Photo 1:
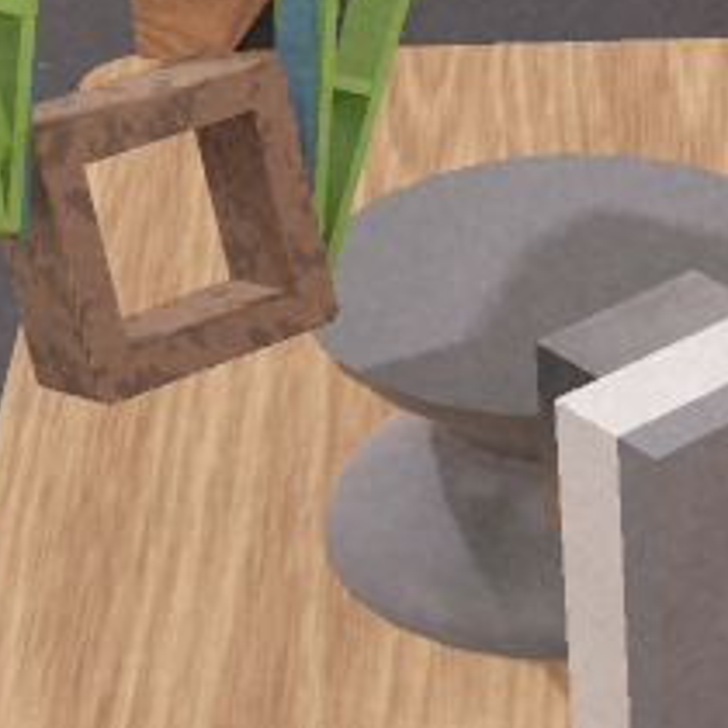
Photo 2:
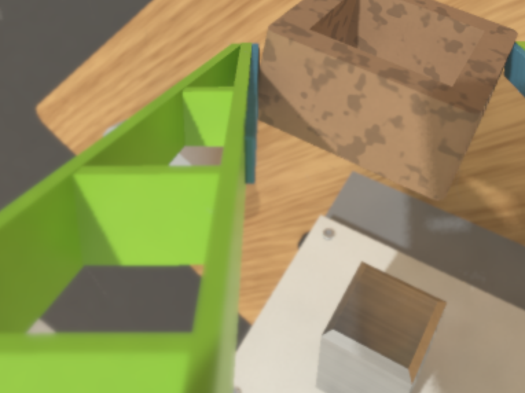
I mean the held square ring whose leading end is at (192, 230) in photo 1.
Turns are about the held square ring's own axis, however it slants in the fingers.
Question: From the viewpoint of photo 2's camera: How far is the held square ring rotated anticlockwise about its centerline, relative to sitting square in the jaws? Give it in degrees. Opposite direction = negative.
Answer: -27
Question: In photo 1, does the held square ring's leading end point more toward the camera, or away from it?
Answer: toward
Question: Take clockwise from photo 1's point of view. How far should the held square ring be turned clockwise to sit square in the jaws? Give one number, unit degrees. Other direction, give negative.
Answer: 27
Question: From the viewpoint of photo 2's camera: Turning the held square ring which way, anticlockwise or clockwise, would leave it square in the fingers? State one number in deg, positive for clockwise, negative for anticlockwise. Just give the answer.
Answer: -27
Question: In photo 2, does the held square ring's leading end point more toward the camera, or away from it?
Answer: away
